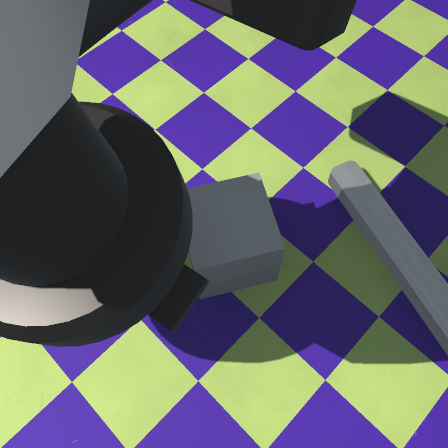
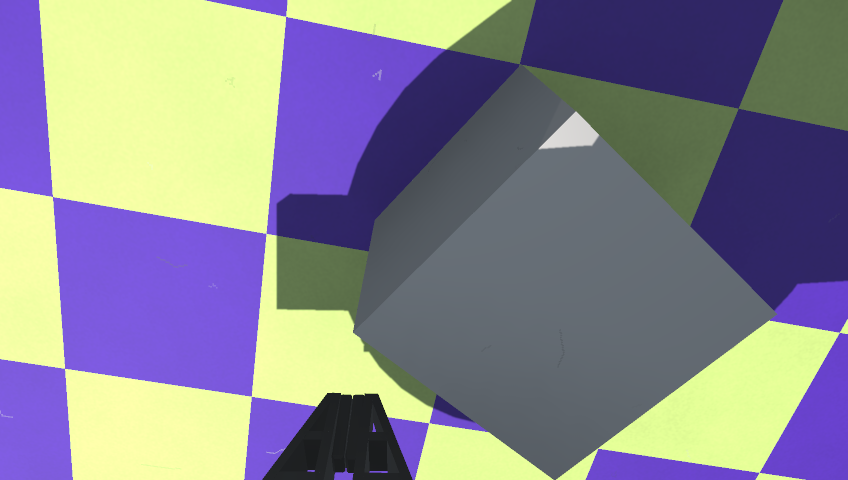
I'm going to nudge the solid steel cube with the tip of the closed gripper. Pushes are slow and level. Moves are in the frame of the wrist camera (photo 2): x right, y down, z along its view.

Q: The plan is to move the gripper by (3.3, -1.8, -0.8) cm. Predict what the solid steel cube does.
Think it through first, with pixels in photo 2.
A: The push goes from (353, 401) to (526, 316).
In photo 2, it goes mostly right.
The center of mass is at (536, 257). Projected to the push's height, it's at (528, 237).
The push's line passes below the center of mass.
Pushing right, below the center of mass, turns it counterclockwise.
Answer: It slides, and turns counterclockwise by about 30° (seen from above).

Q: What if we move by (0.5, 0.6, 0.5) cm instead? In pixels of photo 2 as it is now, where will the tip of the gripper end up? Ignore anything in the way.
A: (379, 424)
